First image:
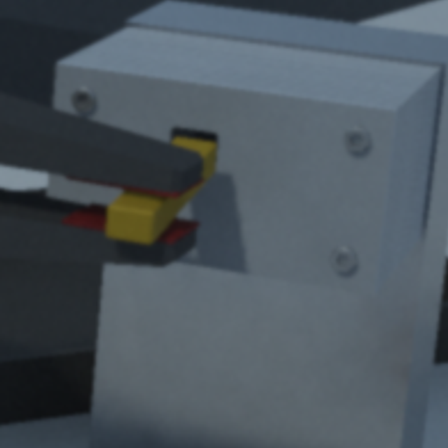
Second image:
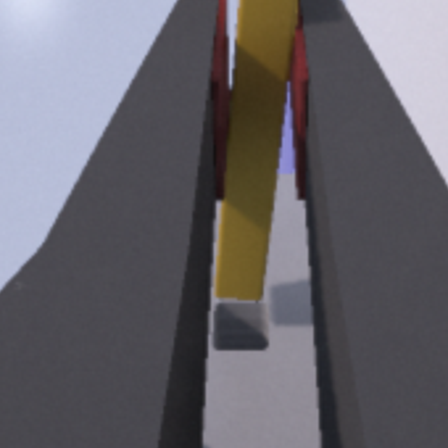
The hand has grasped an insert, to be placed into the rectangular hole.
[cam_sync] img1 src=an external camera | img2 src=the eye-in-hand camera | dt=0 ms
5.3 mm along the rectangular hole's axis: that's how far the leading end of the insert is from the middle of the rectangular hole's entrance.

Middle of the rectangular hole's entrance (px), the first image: (193, 147)
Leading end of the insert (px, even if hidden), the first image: (195, 154)
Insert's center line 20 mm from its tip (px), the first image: (160, 191)
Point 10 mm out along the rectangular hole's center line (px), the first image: (176, 159)
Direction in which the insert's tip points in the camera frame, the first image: [0.40, -0.30, 0.87]
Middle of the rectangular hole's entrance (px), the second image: (240, 325)
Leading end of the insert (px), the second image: (238, 281)
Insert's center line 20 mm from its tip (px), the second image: (254, 127)
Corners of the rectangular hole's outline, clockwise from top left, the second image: (214, 301), (268, 301), (268, 350), (211, 350)
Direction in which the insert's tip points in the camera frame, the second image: [-0.09, 0.92, 0.38]
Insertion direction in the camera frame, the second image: [0.01, 0.92, 0.38]
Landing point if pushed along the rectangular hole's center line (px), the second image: (239, 314)
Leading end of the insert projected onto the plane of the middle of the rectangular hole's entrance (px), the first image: (204, 148)
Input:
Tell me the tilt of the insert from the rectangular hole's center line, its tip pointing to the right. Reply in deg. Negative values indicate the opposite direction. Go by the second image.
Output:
-6
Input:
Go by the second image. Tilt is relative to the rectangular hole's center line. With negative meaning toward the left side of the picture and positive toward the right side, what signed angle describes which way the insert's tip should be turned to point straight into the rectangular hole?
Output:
+6°
